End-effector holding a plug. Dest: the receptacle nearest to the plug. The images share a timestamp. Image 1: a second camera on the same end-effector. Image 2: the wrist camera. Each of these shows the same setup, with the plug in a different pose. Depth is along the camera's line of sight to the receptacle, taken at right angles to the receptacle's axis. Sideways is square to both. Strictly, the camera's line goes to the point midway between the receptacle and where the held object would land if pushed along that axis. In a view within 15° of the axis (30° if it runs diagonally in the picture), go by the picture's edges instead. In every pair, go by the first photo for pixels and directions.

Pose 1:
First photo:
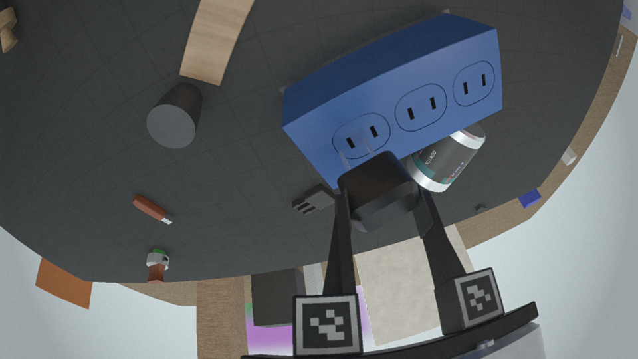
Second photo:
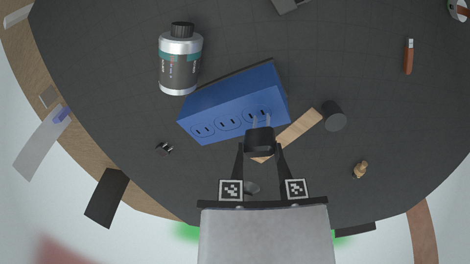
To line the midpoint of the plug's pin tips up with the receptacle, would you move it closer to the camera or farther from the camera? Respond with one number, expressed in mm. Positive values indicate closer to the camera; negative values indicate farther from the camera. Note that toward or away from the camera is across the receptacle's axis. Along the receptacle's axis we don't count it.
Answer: 1
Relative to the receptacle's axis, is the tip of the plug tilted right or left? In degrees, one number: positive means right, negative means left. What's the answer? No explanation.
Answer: -7
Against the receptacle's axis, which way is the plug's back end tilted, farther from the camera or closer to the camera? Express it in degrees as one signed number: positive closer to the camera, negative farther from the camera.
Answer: 2
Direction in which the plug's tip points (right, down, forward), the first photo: [-0.19, -0.63, 0.75]

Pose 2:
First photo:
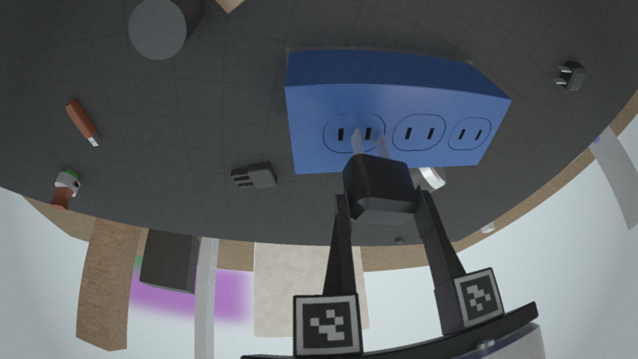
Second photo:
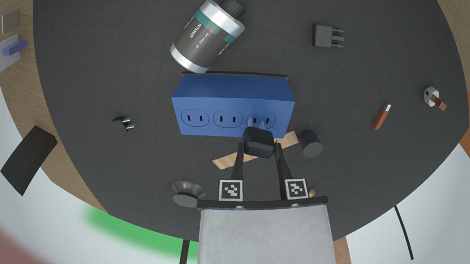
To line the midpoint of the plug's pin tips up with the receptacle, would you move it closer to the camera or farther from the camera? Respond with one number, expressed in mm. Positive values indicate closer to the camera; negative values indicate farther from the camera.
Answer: 2
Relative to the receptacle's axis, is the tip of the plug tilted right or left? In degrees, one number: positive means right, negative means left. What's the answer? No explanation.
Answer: 3
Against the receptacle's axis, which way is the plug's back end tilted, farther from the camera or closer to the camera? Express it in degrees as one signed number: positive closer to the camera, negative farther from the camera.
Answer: -3
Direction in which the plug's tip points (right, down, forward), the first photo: [-0.03, -0.81, 0.59]

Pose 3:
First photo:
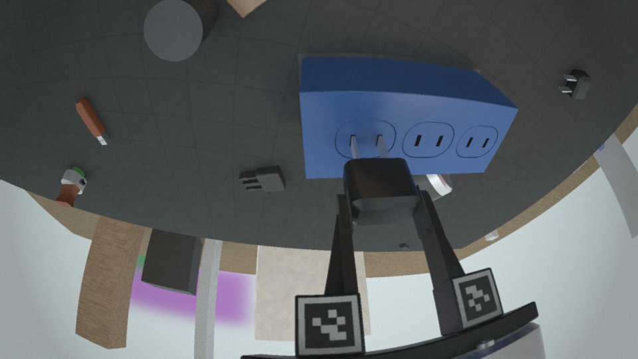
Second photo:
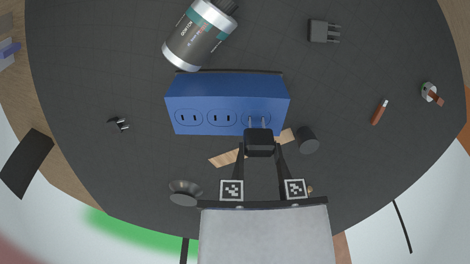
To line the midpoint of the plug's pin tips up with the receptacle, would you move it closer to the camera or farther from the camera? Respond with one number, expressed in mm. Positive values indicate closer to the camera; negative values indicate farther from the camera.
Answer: 0
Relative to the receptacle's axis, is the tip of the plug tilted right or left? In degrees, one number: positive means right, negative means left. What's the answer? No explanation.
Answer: 0
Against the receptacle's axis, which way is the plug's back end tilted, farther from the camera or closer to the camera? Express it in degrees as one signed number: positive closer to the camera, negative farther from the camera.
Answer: 0
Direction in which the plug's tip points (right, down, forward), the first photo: [-0.04, -0.75, 0.66]
